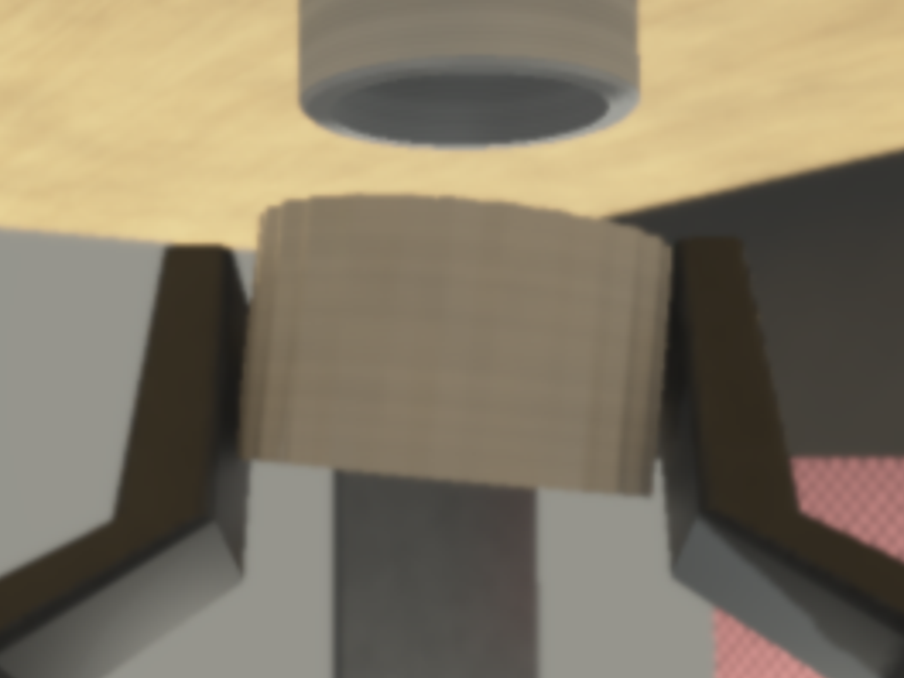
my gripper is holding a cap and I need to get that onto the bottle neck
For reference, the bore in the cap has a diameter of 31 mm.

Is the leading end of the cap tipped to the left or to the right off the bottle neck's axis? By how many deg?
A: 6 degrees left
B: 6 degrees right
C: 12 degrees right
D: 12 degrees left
B
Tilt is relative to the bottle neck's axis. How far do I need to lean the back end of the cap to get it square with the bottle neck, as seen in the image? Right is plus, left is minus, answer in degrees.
6°
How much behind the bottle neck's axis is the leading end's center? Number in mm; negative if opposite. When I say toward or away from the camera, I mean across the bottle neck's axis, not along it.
+3.7
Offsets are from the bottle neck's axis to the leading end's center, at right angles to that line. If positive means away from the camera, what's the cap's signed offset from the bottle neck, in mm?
+3.7 mm
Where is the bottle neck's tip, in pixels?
(469, 113)
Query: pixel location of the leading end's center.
(465, 239)
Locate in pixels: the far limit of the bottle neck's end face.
(469, 150)
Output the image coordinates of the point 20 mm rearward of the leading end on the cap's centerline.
(444, 465)
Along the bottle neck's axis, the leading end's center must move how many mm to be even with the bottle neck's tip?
10.3 mm
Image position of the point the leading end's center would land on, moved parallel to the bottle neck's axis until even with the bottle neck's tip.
(464, 123)
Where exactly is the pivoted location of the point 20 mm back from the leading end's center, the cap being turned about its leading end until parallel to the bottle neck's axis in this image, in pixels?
(468, 466)
